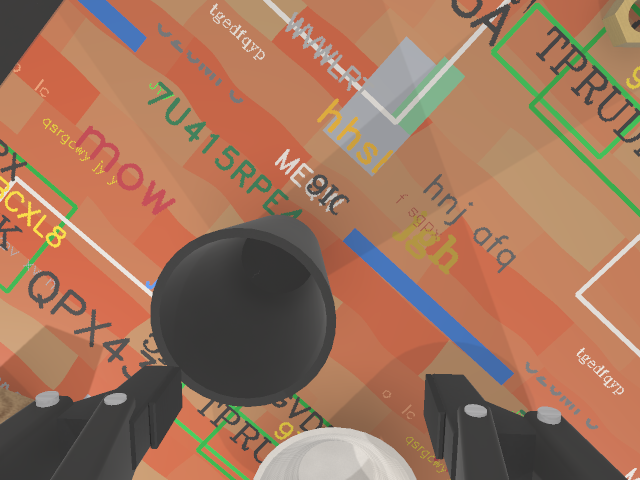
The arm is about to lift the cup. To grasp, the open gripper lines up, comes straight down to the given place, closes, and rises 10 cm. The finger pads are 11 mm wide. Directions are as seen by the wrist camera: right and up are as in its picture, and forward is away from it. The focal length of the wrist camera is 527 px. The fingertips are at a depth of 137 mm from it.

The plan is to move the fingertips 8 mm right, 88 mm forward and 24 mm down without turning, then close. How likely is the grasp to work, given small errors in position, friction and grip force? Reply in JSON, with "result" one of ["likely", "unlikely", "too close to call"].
{"result": "unlikely"}
